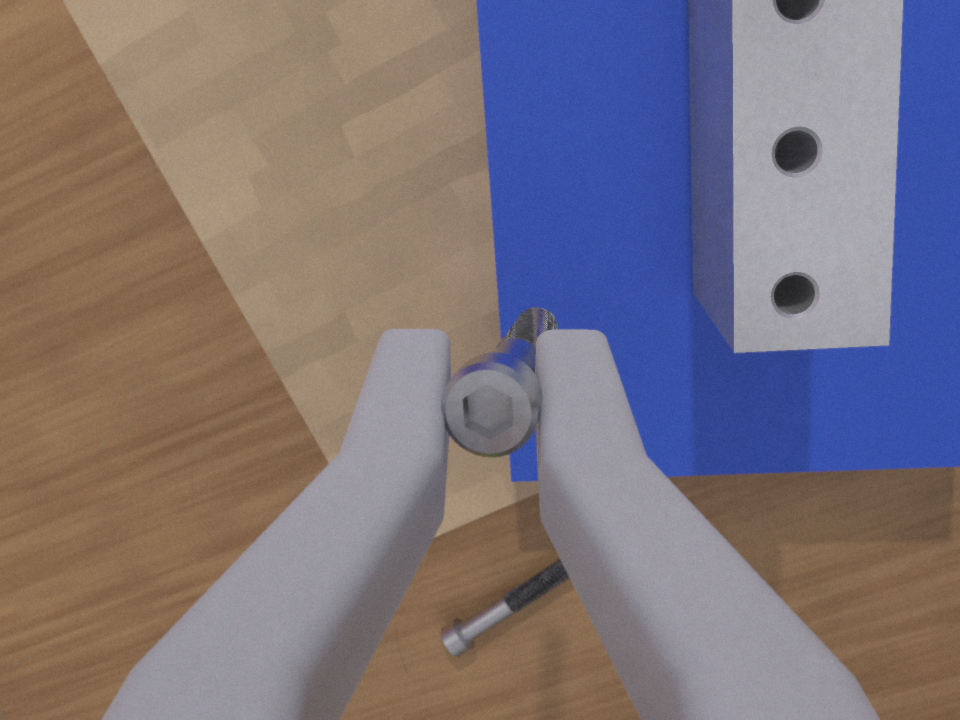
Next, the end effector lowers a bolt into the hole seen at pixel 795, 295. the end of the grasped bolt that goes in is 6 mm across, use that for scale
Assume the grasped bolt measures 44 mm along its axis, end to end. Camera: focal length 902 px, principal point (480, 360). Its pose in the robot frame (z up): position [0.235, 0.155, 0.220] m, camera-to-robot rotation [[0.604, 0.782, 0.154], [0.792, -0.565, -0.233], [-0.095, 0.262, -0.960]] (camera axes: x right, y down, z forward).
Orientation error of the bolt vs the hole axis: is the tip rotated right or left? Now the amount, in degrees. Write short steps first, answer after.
Tip at (536, 327)
30 mm back along its center line: (507, 377)
If it were straight, that would be at (527, 390)
The difference has a component of 19.4 px left
At about 9.25 px/mm, that's 19.4 / 9.25 = 2.1 mm
Its rear end leans asin(2.1 / 30) = 4° that way, so its tip points right
=> Right, 4°
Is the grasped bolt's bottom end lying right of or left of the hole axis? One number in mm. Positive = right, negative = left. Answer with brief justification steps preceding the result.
Tip at (536, 327), hole at (795, 295)
Gap along the axis ≈ 18.7 mm
Pushed straight in, it lands at (540, 300)
Its miss has a component of 253.8 px left
Scale that way ≈ 6.43 px/mm
Offset = 253.8 / 6.43 = 39.5 mm
=> -39.5
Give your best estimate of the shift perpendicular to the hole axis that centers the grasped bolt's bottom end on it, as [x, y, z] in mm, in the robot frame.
[22.7, 32.4, 0.0]
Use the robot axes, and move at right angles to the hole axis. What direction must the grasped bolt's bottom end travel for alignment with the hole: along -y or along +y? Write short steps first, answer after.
Move right ≈ 39.5 mm, along [0.61, 0.80, 0.00]
Move down in the image ≈ -1.6 mm, along [0.80, -0.61, 0.00]
y: 39.5 × 0.8 + -1.6 × -0.61 = 32.6 mm
=> +y
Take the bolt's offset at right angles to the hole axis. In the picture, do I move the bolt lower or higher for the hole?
Move it higher in the picture.
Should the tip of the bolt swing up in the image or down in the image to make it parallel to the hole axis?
Up
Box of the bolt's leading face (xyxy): [516, 307, 557, 347]
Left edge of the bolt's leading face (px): (516, 326)
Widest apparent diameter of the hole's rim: 42 px
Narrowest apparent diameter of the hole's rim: 38 px
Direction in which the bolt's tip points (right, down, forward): [0.16, -0.22, 0.96]
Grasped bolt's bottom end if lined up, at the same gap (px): (828, 322)
